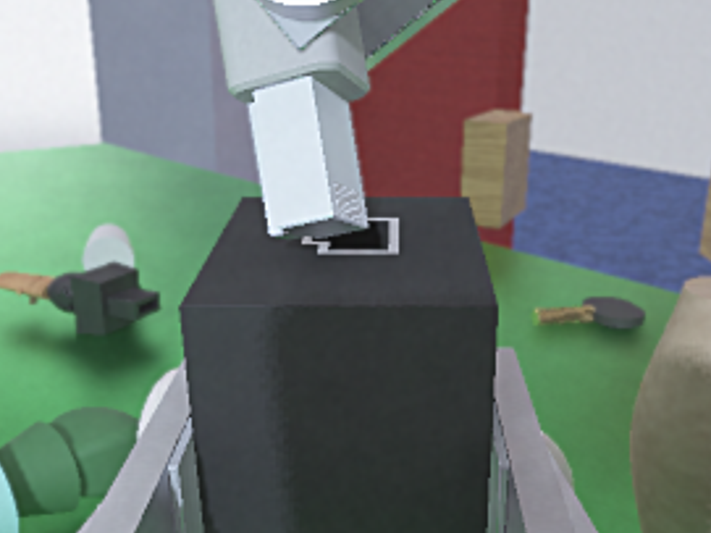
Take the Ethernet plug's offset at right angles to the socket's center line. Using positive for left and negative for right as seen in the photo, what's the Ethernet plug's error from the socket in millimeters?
+4.1 mm

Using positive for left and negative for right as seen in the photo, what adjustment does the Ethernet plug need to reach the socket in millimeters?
-4.1 mm

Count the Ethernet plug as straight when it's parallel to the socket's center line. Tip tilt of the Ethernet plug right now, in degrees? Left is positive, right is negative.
-7.9°

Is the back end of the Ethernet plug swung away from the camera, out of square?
Yes

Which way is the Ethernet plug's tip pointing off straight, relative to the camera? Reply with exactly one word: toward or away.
toward

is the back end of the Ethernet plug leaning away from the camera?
yes

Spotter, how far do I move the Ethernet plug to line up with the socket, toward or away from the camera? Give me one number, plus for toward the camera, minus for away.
-9.9 mm

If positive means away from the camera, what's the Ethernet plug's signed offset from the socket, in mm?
-9.9 mm
